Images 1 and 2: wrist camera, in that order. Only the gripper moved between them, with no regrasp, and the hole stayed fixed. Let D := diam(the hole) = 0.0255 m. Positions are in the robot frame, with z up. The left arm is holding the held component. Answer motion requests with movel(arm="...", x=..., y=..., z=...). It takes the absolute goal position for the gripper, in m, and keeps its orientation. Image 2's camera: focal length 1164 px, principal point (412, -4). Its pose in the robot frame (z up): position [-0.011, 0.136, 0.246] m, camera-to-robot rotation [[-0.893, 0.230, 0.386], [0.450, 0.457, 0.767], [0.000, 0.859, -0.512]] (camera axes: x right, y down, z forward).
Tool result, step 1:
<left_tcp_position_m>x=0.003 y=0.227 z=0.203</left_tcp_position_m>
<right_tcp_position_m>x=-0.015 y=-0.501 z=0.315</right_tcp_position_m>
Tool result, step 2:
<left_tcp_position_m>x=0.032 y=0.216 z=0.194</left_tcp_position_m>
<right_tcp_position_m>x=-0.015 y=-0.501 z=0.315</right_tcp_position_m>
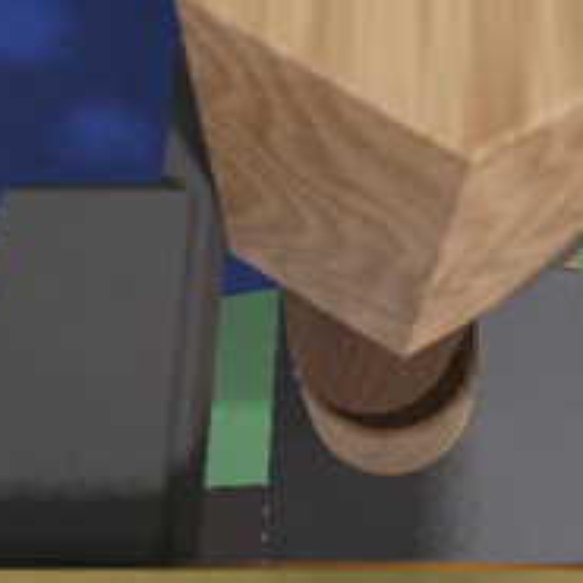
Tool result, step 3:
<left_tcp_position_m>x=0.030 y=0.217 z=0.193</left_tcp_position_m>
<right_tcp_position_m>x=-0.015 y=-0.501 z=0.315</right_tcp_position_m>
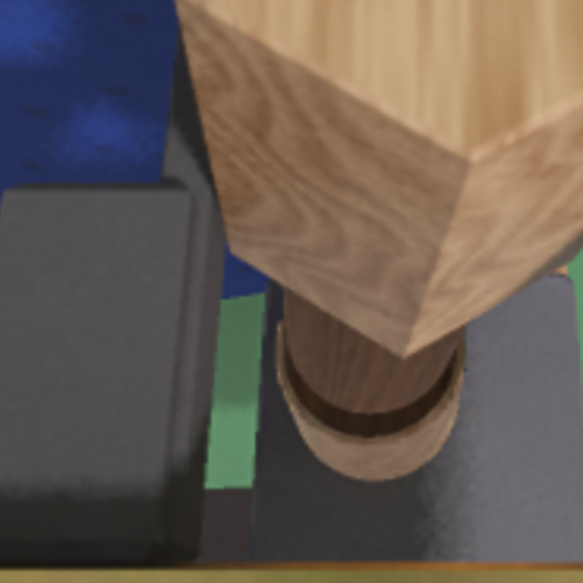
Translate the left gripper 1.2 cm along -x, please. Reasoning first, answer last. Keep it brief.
Now at x=0.030 y=0.217 z=0.193
Move by x=-0.012 y=0.000 z=0.000
x: 0.030 - 0.012 = 0.018
y: 0.217 + 0.000 = 0.217
z: 0.193 + 0.000 = 0.193
Answer: movel(arm="left", x=0.018, y=0.217, z=0.193)
